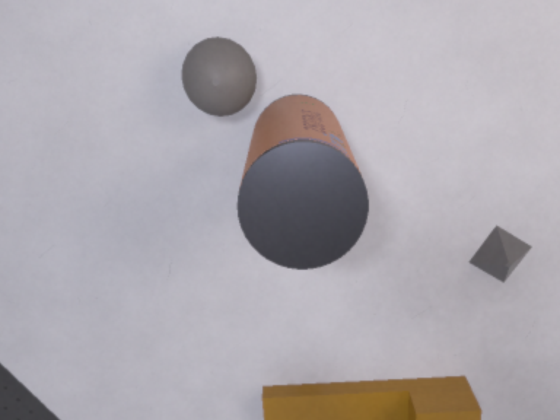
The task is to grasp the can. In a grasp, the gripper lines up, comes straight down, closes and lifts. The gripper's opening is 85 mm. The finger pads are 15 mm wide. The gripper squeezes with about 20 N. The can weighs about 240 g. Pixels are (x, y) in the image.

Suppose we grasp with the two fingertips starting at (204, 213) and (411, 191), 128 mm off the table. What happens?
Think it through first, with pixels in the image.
Way in: clear.
The fingers overlap it by 6 mm from their tips.
Width at the pads: 52 mm
Once gripped, the pads press on it head-on.
Weight: about 240 g
Center of mass: (299, 168), 1 mm horizontally from the middle of where it's gripped
The pads can hold that.
Answer: It's held firmly, and lifts cleanly.
